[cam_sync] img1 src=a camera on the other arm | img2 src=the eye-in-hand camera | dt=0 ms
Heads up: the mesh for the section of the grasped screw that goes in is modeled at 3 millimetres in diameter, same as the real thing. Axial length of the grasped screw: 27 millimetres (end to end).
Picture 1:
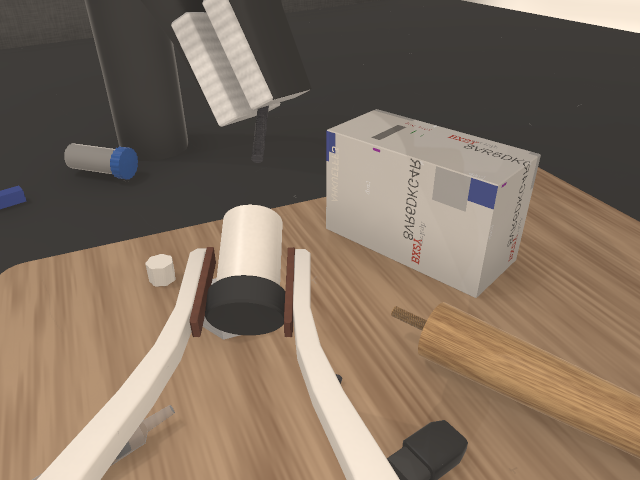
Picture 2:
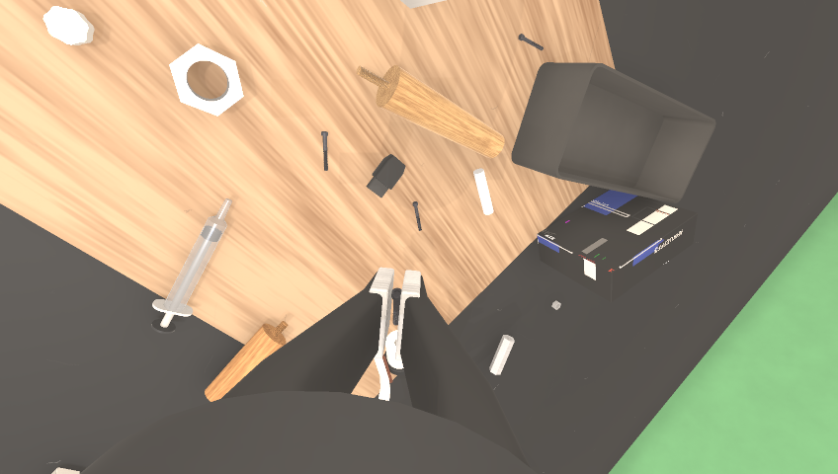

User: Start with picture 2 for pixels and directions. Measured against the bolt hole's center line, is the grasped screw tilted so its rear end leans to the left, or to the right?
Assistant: right

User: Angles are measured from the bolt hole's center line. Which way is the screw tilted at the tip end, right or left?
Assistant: Left

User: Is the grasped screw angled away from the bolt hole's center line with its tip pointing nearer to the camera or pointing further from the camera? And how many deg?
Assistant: 1° further

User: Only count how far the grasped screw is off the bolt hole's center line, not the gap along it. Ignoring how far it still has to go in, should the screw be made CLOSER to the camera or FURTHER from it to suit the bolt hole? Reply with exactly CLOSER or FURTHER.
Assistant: CLOSER

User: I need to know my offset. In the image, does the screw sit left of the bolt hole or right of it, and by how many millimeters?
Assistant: Left of it, 0.8 mm
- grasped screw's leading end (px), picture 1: (257, 159)
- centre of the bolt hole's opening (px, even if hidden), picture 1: (253, 222)
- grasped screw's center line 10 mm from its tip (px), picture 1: (260, 129)
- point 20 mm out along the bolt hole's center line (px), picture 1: (258, 156)
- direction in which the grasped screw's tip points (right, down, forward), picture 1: [-0.03, 0.85, -0.53]
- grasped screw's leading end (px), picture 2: (396, 322)
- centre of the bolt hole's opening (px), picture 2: (398, 342)
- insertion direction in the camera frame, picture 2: [-0.02, 0.63, 0.78]
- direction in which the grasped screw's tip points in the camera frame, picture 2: [-0.06, 0.62, 0.78]
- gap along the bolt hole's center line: 20.1 mm
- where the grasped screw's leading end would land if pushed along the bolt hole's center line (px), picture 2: (397, 340)
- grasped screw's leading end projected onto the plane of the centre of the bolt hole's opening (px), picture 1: (252, 225)

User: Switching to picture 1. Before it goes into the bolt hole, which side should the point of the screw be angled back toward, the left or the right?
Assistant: It should be angled back toward the right.

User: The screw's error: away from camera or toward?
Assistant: Away from the camera.
